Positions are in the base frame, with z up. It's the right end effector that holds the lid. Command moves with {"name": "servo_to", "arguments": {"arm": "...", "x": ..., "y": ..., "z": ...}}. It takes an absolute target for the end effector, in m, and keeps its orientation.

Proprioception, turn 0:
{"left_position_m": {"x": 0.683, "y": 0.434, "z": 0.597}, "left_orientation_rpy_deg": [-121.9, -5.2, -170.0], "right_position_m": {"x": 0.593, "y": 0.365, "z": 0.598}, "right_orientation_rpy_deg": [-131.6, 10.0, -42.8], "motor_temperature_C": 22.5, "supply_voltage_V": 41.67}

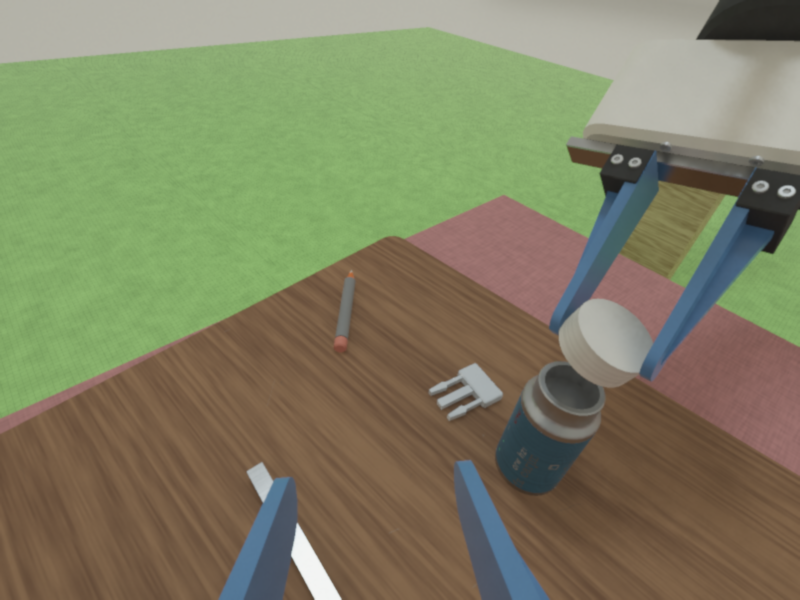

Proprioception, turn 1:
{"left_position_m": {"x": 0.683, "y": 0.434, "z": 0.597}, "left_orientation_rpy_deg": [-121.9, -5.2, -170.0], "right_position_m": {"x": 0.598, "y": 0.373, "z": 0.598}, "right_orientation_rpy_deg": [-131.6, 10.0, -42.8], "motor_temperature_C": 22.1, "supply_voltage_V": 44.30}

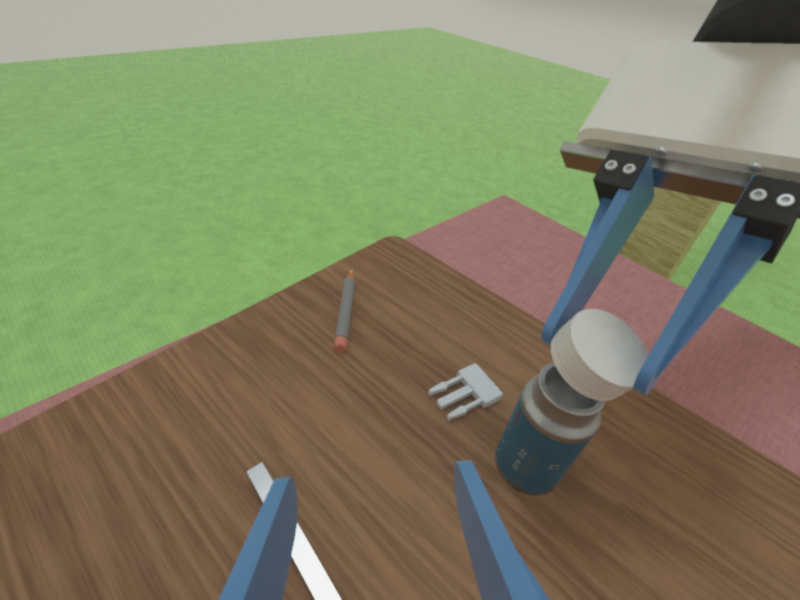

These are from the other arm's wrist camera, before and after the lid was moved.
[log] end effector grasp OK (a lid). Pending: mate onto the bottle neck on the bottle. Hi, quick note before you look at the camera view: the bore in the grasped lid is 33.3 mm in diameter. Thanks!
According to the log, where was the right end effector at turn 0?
{"x": 0.593, "y": 0.365, "z": 0.598}
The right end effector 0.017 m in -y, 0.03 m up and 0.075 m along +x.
{"name": "servo_to", "arguments": {"arm": "right", "x": 0.673, "y": 0.356, "z": 0.628}}
